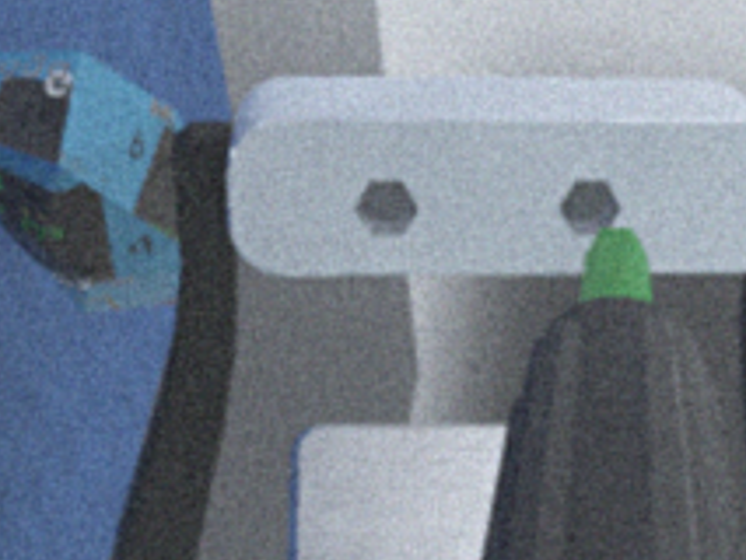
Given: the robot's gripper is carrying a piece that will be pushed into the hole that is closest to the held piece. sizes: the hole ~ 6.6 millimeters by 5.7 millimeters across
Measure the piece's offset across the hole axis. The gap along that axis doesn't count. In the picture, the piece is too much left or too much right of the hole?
Too much right

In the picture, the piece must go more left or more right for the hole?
More left

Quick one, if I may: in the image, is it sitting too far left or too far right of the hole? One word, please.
right

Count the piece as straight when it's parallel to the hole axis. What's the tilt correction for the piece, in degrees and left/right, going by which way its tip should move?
7.8° left

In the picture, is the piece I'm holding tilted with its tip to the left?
No

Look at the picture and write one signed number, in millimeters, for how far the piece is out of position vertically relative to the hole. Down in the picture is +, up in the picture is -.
+1.9 mm

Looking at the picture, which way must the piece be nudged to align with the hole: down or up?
Up

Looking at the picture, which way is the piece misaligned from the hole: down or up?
Down

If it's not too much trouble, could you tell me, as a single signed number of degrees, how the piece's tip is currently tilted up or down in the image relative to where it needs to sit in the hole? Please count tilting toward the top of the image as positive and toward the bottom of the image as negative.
-3.3°

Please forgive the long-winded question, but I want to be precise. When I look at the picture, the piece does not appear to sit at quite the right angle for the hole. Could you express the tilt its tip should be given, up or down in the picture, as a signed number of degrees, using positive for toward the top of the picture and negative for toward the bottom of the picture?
+3.3°
